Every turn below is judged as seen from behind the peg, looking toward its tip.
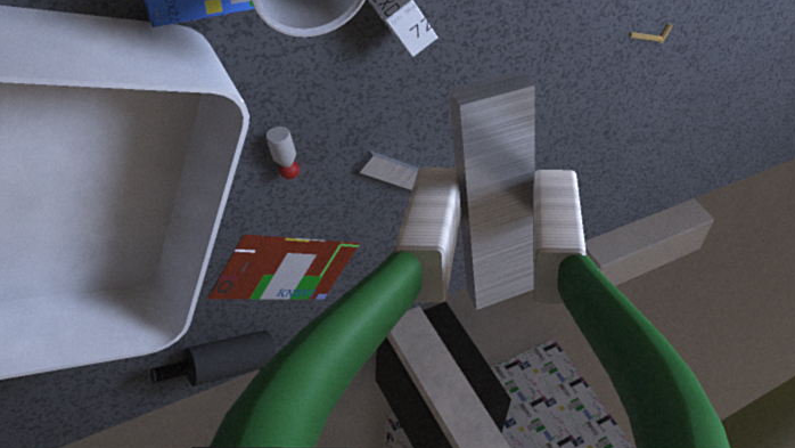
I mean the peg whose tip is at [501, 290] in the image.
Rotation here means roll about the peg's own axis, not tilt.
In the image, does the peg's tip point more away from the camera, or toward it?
Away
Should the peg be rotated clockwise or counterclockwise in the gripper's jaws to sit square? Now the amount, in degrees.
Clockwise, 25 deg
